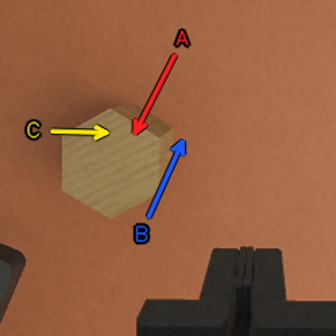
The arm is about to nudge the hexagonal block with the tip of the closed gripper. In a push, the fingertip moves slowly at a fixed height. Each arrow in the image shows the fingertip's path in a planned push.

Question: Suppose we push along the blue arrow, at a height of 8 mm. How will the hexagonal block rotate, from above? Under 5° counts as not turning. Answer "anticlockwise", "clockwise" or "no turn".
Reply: anticlockwise

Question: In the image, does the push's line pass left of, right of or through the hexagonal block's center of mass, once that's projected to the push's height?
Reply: Right of it

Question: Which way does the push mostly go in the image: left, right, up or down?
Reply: up
